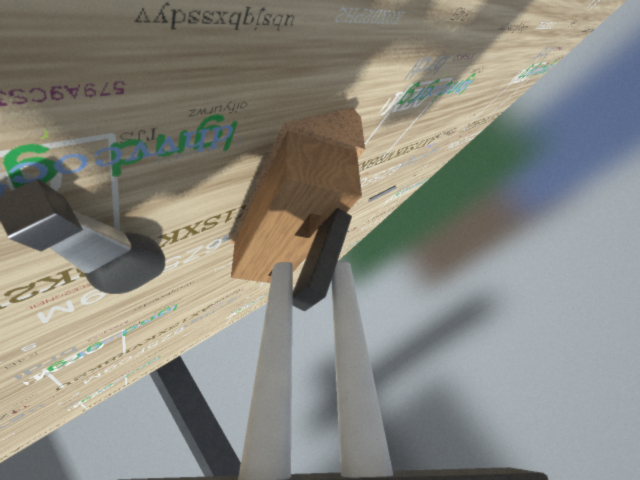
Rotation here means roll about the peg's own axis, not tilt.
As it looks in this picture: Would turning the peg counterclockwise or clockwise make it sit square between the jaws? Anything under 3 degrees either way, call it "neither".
counterclockwise
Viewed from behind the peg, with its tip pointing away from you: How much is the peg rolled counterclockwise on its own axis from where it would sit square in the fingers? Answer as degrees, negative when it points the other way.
-26
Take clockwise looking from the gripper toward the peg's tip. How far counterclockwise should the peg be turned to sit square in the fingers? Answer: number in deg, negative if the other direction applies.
26
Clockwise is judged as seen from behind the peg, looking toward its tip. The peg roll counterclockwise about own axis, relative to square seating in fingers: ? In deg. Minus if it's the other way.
-26
